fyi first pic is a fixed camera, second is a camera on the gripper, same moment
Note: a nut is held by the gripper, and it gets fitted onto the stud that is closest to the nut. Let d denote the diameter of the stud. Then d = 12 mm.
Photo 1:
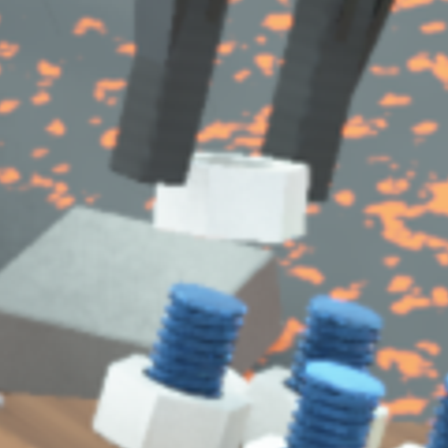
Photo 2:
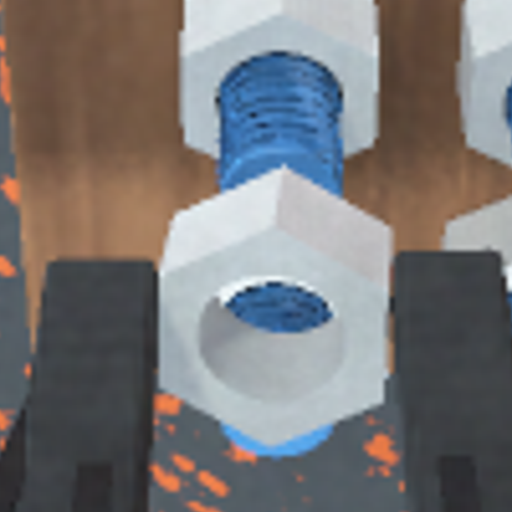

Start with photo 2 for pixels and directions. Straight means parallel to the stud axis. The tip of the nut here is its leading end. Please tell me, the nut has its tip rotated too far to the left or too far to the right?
Too far to the right.
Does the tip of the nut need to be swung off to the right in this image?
No.
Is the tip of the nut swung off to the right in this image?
Yes.
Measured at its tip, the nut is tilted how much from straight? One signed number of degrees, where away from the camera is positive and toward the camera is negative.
+13°
